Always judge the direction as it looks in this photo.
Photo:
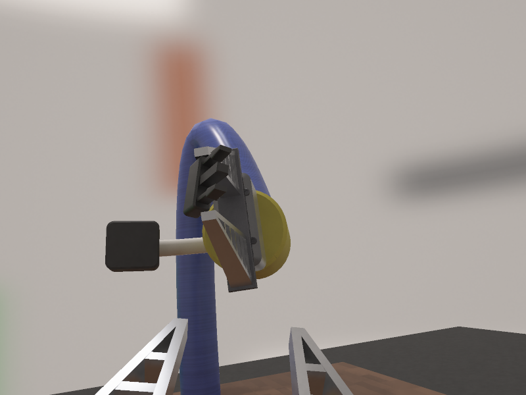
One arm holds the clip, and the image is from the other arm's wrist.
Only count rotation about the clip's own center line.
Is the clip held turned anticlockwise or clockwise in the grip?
clockwise
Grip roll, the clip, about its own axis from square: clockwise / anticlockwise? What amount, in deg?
clockwise, 14°
